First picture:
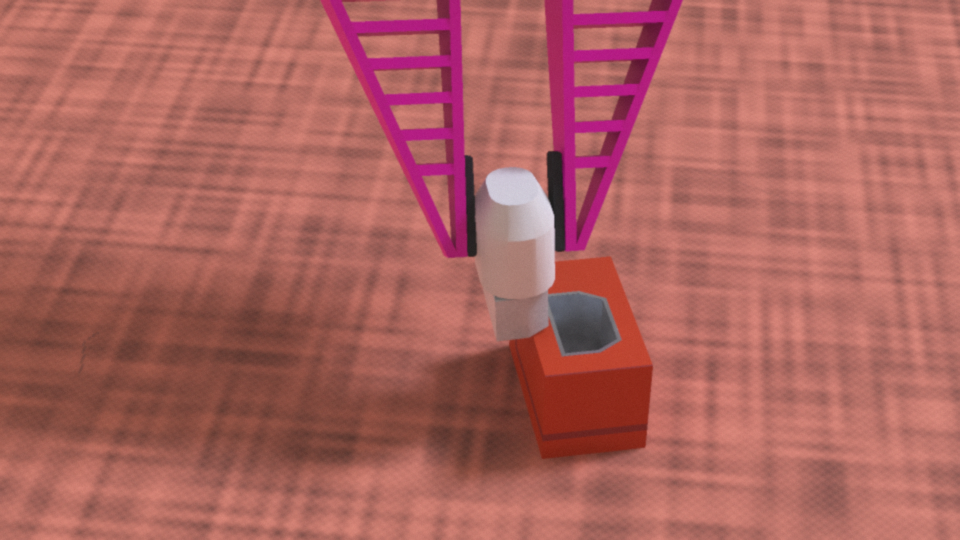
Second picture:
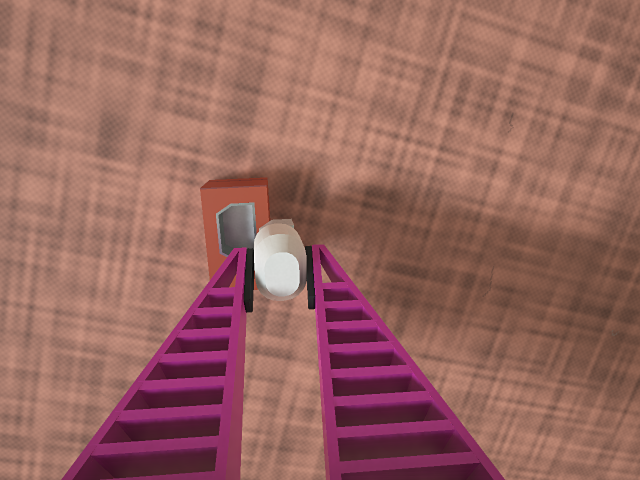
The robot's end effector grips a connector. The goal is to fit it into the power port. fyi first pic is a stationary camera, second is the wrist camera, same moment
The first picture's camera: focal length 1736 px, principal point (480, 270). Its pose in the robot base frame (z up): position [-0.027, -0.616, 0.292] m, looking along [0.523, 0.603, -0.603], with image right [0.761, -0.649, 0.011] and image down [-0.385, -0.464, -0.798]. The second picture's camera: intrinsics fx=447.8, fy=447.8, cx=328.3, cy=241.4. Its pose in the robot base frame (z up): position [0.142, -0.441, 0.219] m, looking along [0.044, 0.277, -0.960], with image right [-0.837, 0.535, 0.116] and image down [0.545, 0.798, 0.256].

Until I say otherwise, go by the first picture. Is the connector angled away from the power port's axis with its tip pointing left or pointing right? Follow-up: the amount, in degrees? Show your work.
Tip at (515, 310)
30 mm back along its center line: (512, 192)
If it were straight, that would be at (519, 192)
The difference has a component of 7.2 px left
At about 5.05 px/mm, that's 7.2 / 5.05 = 1.4 mm
Its rear end leans asin(1.4 / 30) = 3° that way, so its tip points right
Answer: right, 3°
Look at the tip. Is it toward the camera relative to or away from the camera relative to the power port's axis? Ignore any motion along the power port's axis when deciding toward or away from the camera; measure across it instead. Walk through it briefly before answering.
The first picture: tip at (515, 310), power port at (582, 321)
The second picture: tip at (276, 245), power port at (237, 232)
Let g be the gap along the axis, d the offset away from the first picture's camera, and s the offset to the right in the first picture
s ≈ -14.0 mm
In the first picture it looks 1.5 mm out along the axis: 0.78 g + 0.62 d + 0.02 s = 1.5
In the second picture it looks -0.1 mm out along the axis: 0.25 g + 0.96 d + 0.16 s = -0.1
Solving: g = 0.6 mm, d = 2.1 mm
Answer: away
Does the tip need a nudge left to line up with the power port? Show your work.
Tip at (515, 310), power port at (582, 321)
Gap along the axis ≈ 0.4 mm
Pushed straight in, it lands at (515, 312)
Its miss has a component of 67.2 px left
Scale that way ≈ 4.81 px/mm
Offset = 67.2 / 4.81 = 14.0 mm
Answer: no
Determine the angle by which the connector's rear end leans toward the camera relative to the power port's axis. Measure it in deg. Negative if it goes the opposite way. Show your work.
If it were straight, the connector would be seen about 52° from end-on
It's seen about 51° from end-on
Its rear end leans 52 - 51 = 1° toward the camera, so its tip points away from the camera
Answer: 1
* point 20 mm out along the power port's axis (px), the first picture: (587, 244)
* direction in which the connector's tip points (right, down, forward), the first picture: [0.04, 0.79, 0.61]
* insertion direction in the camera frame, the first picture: [-0.01, 0.80, 0.60]
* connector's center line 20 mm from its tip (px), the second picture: (279, 262)
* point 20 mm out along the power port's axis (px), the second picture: (231, 248)
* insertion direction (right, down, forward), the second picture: [-0.12, -0.26, 0.96]
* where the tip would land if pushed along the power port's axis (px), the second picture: (276, 245)
